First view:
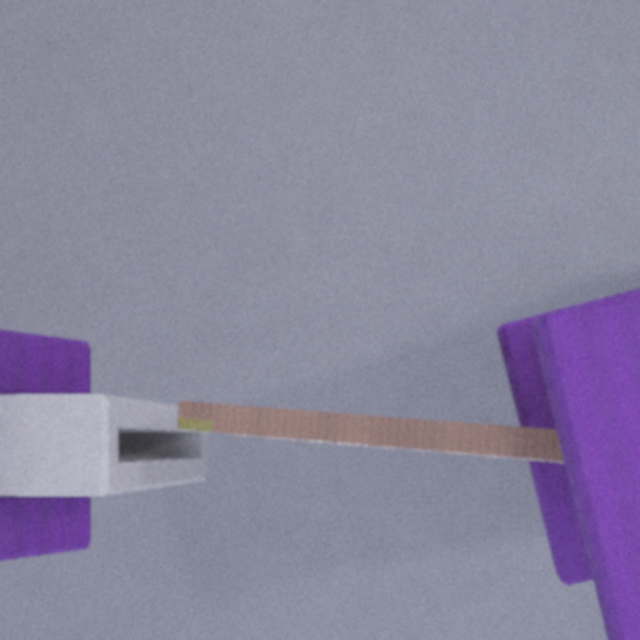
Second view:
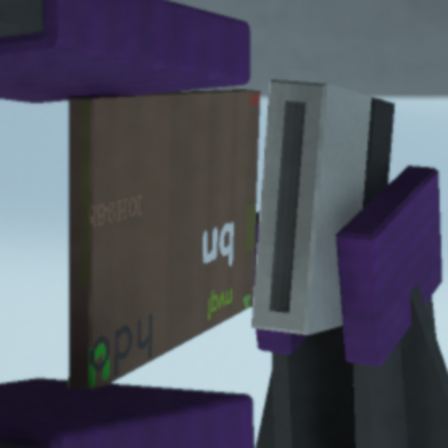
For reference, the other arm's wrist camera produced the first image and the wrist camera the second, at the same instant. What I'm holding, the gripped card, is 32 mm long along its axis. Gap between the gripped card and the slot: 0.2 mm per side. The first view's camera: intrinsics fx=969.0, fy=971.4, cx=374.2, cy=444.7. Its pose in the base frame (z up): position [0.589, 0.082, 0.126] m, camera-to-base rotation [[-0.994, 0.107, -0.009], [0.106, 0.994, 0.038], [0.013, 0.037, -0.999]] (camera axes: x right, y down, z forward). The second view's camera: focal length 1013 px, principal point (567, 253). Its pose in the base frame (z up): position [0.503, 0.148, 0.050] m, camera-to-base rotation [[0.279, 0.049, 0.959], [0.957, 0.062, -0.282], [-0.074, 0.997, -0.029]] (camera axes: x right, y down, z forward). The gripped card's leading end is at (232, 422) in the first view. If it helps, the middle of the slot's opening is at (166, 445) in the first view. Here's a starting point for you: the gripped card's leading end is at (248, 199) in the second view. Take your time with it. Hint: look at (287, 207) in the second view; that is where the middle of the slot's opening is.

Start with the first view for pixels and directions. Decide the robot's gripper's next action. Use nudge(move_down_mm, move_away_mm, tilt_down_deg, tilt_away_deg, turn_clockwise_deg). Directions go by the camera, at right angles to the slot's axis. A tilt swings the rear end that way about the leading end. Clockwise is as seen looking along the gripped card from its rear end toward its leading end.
nudge(2.0, -0.7, -5, 7, -1)

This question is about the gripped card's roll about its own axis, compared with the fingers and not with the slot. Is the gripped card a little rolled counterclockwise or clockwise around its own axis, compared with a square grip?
clockwise
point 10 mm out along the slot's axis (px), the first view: (281, 445)
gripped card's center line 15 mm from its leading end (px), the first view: (404, 436)
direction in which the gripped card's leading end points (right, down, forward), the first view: [-0.98, -0.08, 0.20]
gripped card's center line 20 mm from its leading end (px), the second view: (156, 226)
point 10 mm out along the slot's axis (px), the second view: (244, 207)
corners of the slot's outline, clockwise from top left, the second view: (285, 100), (305, 101), (289, 313), (269, 310)
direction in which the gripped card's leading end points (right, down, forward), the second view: [0.11, -0.18, 0.98]
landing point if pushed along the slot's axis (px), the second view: (272, 199)
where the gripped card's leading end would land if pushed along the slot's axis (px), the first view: (168, 422)
